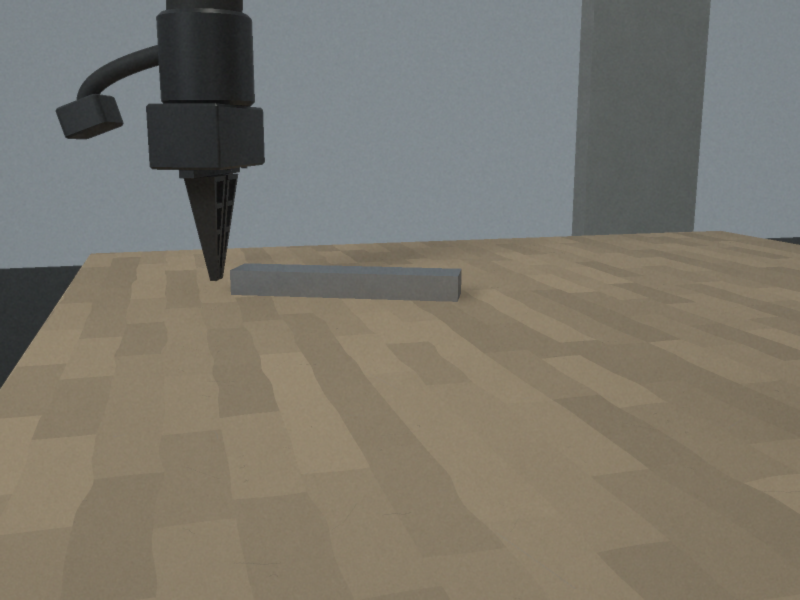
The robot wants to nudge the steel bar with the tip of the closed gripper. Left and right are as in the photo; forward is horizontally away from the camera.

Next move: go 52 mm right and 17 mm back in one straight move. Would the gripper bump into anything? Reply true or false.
true
